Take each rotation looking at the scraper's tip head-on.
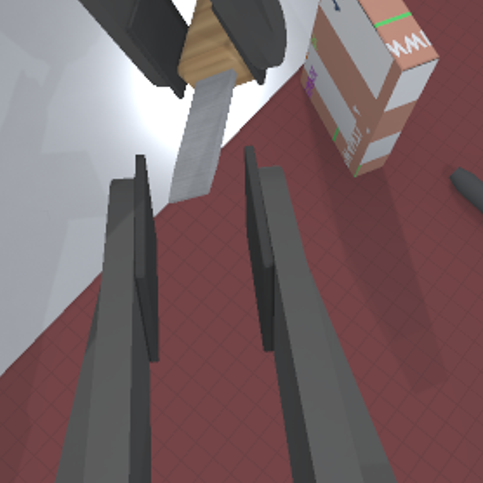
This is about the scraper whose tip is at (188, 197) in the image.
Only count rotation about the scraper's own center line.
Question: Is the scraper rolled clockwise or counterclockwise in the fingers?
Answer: Counterclockwise
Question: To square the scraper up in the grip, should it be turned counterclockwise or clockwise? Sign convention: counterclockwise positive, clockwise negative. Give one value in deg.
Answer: -11
